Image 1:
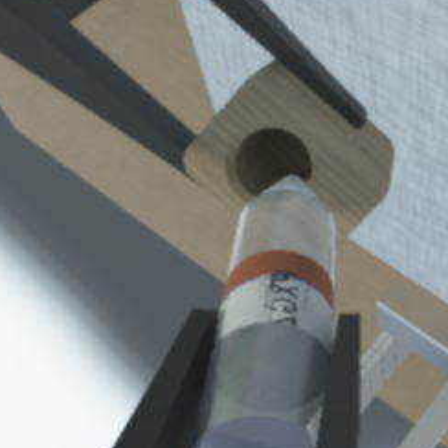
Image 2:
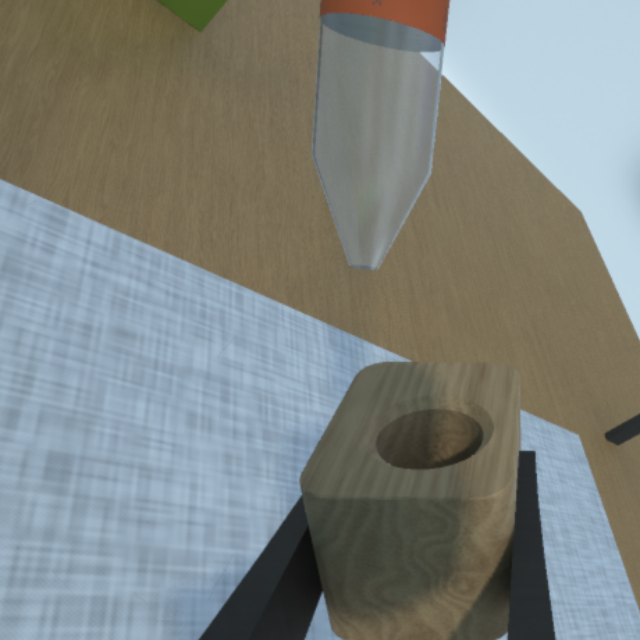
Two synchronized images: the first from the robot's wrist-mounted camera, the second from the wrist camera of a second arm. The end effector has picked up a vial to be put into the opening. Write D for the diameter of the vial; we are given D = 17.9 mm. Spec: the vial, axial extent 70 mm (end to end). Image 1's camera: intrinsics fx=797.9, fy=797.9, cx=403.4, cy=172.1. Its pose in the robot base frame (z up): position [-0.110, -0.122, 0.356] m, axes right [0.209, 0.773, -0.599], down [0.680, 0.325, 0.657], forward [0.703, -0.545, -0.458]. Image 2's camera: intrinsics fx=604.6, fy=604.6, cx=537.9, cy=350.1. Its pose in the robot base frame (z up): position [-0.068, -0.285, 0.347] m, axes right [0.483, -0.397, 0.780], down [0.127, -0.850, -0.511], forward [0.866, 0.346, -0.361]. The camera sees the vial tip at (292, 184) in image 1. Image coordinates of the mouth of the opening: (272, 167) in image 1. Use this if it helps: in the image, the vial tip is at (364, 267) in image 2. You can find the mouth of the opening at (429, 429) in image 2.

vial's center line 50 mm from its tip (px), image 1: (272, 357)
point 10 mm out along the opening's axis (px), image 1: (264, 178)
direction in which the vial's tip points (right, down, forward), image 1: [-0.06, -0.51, 0.86]
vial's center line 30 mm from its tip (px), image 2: (380, 69)
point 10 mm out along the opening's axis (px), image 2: (425, 379)
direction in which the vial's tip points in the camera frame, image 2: [-0.15, 0.96, 0.23]
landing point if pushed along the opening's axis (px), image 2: (382, 414)
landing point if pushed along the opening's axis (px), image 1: (311, 152)

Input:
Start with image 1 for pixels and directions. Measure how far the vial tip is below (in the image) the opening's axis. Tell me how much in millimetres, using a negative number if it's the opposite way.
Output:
-3.8

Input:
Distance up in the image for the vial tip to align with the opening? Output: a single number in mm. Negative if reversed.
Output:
-3.8

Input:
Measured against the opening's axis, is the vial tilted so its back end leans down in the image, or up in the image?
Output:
down

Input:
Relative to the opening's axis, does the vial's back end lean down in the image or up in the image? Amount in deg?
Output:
down, 15°

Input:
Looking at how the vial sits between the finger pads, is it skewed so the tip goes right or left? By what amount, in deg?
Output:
left, 5°

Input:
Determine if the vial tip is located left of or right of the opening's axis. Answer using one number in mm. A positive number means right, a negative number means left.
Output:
9.5

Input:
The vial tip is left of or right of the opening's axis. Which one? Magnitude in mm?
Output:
right, 9.5 mm

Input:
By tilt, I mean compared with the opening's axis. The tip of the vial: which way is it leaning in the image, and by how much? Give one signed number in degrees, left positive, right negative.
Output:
5°

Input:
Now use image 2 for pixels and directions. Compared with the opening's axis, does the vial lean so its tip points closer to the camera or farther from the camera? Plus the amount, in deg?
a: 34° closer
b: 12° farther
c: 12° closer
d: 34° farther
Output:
c

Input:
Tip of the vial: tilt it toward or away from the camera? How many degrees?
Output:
Away, 12°
